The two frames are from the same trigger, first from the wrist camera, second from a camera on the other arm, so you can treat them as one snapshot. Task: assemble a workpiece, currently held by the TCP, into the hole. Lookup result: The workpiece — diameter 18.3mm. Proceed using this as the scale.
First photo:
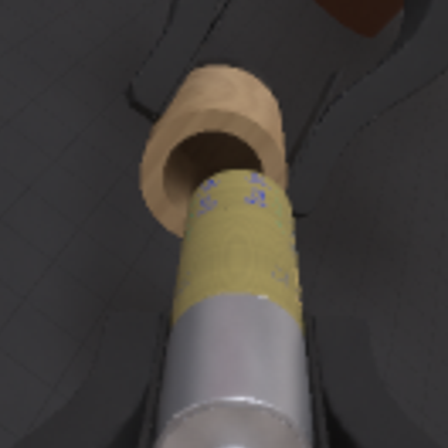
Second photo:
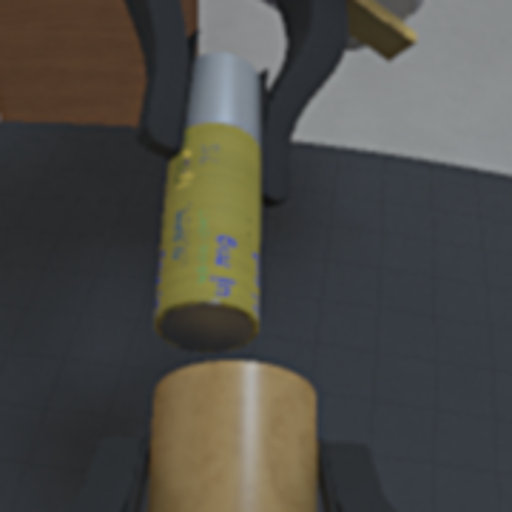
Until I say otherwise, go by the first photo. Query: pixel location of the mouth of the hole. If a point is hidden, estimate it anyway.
(213, 178)
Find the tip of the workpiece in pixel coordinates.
(239, 217)
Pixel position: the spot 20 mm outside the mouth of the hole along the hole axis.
(208, 224)
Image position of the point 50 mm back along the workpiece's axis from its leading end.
(235, 387)
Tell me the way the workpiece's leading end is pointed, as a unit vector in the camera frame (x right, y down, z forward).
[0.02, -0.54, 0.84]
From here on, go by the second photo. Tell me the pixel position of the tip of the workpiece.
(206, 329)
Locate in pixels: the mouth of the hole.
(234, 398)
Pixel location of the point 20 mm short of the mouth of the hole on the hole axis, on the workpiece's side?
(237, 298)
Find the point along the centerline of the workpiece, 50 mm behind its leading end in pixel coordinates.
(216, 127)
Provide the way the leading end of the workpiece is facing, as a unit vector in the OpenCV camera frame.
[-0.02, 0.93, -0.36]
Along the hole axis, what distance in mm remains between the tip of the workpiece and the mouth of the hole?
12.6 mm
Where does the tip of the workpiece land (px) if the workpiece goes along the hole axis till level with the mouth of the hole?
(203, 394)
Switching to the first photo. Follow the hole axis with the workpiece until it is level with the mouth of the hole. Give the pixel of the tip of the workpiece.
(240, 189)
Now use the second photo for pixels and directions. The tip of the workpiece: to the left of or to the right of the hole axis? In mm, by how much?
left, 5.3 mm
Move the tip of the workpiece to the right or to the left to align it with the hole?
right
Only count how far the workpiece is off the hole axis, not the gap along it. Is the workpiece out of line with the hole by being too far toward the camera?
Yes
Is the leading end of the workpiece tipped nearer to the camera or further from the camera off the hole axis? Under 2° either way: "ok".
ok
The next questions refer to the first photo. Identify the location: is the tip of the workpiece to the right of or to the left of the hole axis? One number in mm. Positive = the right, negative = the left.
5.1
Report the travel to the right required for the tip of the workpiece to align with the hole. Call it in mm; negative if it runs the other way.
-5.1
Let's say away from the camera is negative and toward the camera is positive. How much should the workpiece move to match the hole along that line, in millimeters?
+1.8 mm
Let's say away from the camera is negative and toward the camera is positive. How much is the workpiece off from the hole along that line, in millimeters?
-1.8 mm
